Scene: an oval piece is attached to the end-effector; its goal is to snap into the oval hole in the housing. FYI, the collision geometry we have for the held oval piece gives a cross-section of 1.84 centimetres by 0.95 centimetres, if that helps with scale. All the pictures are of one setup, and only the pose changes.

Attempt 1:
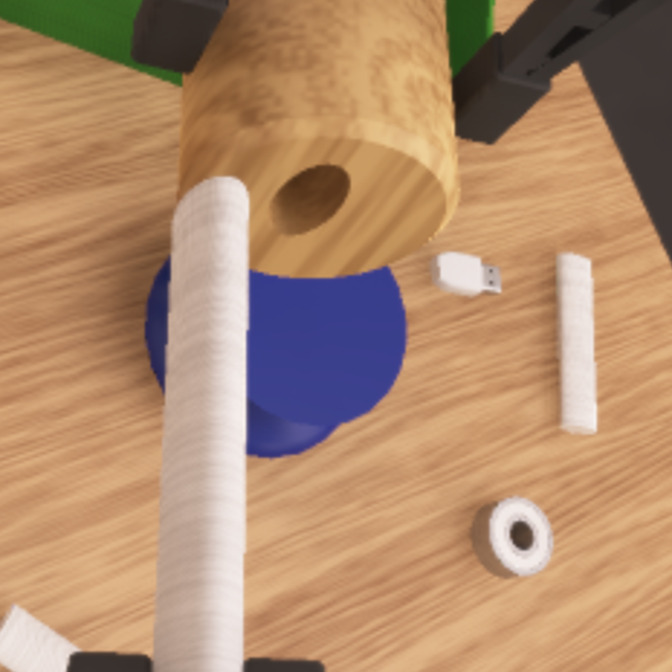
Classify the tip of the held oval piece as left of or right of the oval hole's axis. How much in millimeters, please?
left, 14 mm

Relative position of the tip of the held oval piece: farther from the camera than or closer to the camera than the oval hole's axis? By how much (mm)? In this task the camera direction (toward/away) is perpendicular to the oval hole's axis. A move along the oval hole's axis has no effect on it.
closer, 5 mm

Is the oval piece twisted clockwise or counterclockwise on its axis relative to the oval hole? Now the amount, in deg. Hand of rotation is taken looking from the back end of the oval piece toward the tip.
counterclockwise, 2.6°

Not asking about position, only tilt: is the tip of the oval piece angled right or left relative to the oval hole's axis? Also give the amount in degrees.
0.0°

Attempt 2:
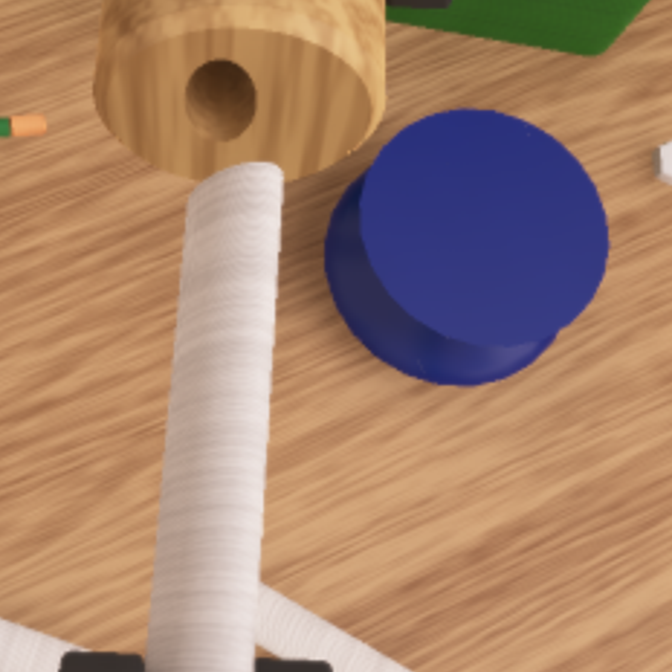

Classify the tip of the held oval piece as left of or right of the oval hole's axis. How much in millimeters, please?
right, 2 mm

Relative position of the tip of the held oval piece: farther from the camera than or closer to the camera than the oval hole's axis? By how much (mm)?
0 mm

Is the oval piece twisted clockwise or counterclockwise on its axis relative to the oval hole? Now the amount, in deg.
clockwise, 30.8°

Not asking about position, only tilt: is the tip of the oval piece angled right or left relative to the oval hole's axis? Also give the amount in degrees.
right, 1.5°

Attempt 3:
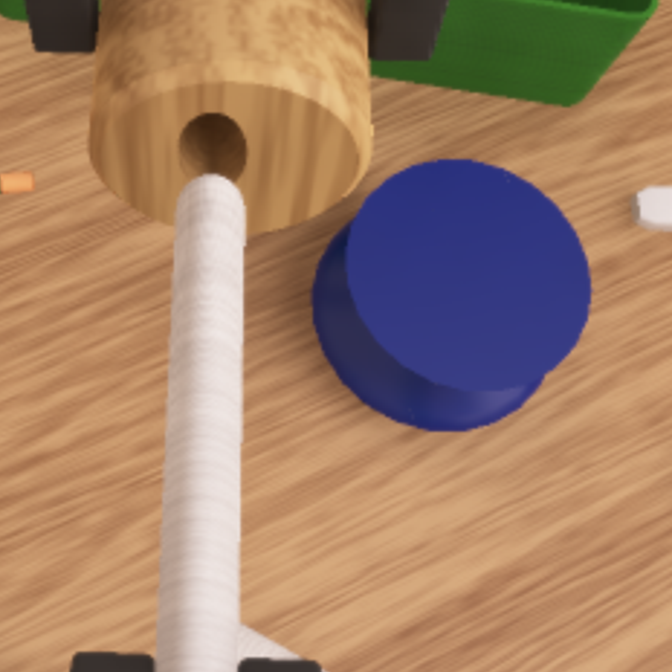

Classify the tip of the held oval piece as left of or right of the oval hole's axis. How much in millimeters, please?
0 mm

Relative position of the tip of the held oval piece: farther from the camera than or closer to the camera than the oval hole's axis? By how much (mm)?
0 mm

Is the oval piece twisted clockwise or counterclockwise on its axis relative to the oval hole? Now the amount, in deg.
0.0°

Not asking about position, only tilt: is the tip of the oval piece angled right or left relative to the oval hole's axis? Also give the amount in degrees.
0.0°

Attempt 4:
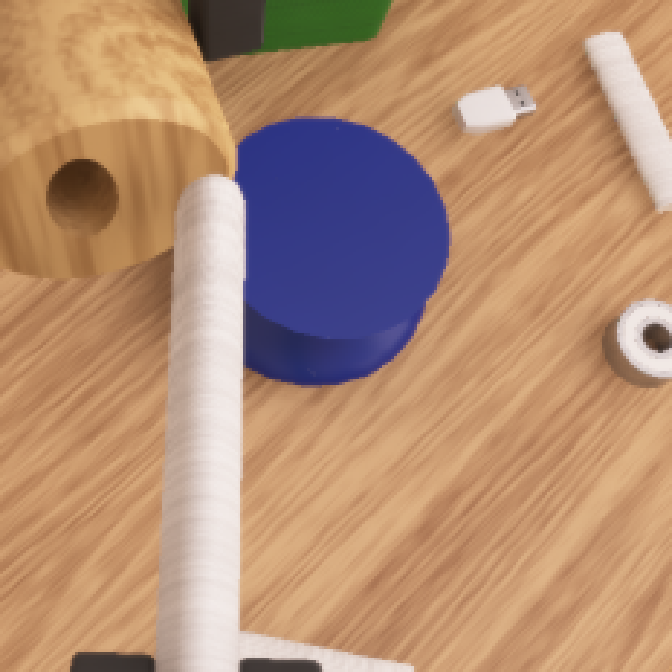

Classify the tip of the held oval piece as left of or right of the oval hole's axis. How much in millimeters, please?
right, 16 mm

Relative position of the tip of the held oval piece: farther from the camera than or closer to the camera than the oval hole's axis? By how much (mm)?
farther, 3 mm

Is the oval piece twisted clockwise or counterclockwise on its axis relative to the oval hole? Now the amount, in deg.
clockwise, 5.8°

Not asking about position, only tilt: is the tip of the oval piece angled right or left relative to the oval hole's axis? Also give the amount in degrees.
right, 17.8°

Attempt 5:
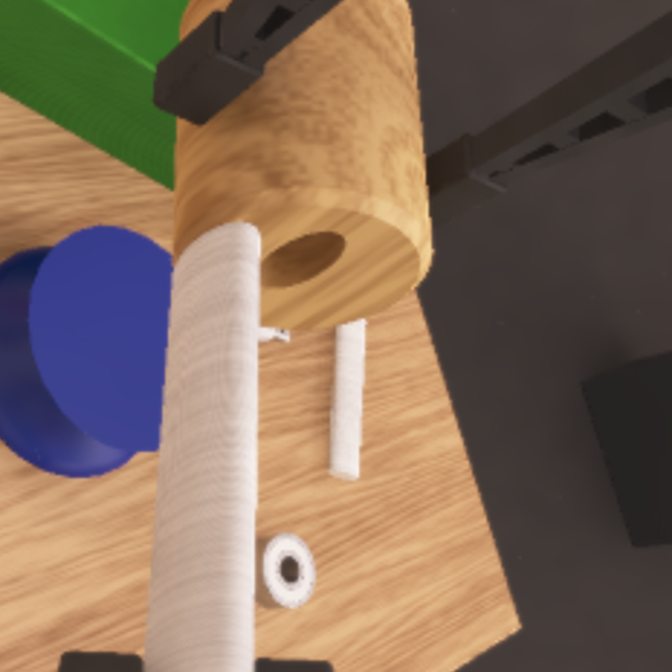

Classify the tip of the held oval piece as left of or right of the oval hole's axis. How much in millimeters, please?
left, 13 mm

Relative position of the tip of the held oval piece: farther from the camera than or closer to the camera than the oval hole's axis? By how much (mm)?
closer, 10 mm

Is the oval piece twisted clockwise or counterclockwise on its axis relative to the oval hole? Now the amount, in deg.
counterclockwise, 1.7°

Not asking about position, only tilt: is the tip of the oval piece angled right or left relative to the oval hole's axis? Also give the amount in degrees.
right, 1.2°

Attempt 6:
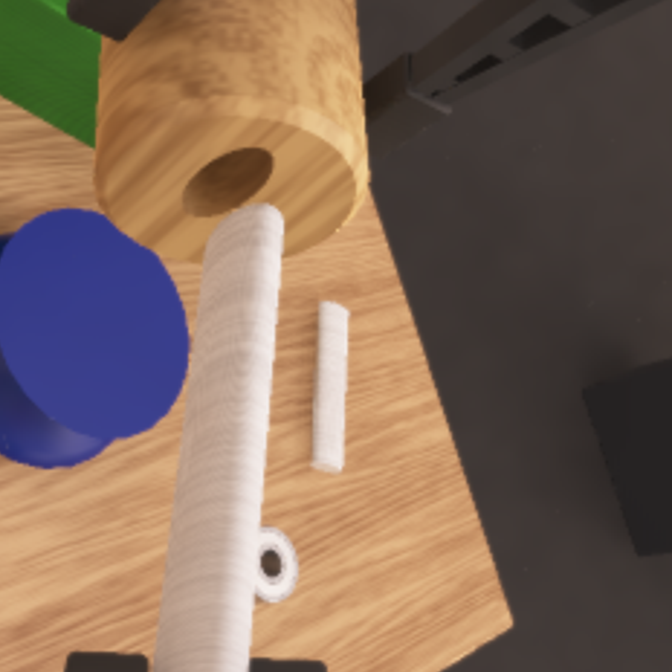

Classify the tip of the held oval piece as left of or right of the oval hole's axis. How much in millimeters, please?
right, 2 mm

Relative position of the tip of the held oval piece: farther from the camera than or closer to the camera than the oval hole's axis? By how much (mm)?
farther, 2 mm

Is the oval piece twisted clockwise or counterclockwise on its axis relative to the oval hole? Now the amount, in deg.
counterclockwise, 12.1°

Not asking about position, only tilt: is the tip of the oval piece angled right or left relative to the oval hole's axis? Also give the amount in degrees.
right, 5.4°

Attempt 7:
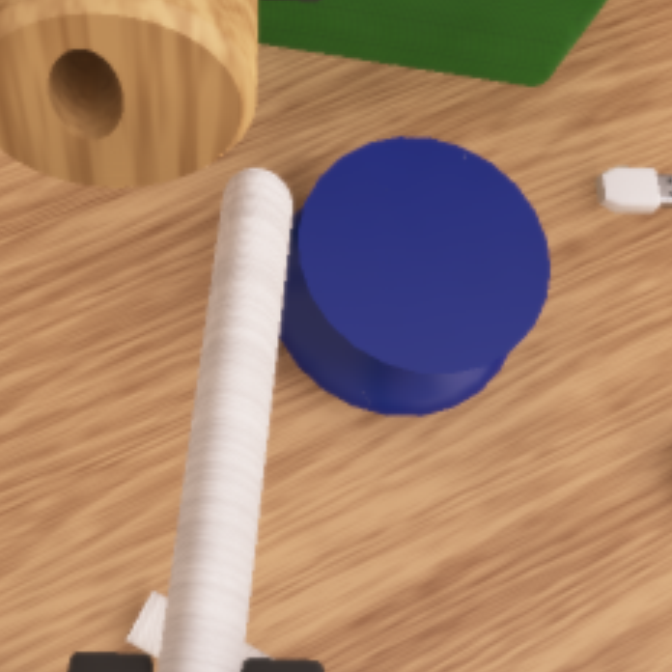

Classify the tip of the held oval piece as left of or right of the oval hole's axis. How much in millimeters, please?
right, 24 mm

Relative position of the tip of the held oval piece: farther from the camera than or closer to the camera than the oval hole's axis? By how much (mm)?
farther, 7 mm

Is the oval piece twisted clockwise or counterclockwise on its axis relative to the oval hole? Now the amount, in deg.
counterclockwise, 3.4°

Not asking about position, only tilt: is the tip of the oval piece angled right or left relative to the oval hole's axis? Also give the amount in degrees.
right, 5.4°

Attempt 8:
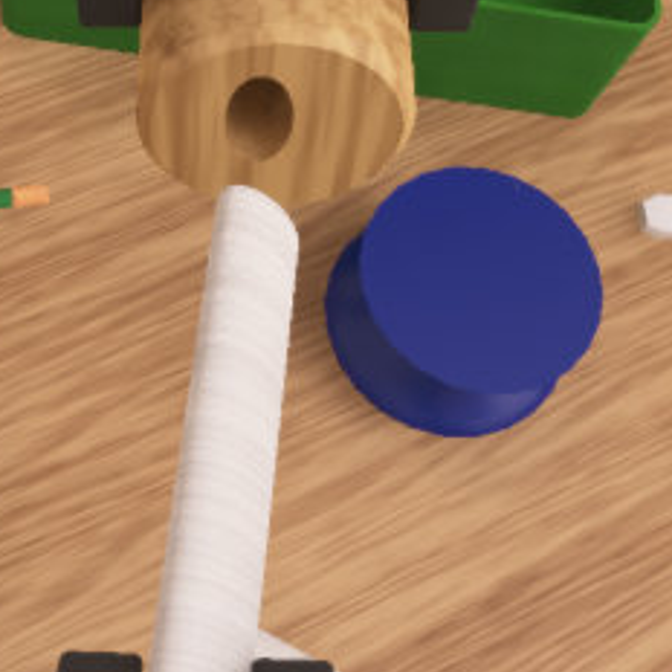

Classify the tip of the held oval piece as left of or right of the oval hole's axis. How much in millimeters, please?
0 mm

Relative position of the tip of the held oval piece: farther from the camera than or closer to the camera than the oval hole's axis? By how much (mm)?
farther, 2 mm

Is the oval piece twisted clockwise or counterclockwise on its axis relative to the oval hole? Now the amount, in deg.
counterclockwise, 26.4°

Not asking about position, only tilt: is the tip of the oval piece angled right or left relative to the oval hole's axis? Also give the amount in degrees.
right, 6.4°
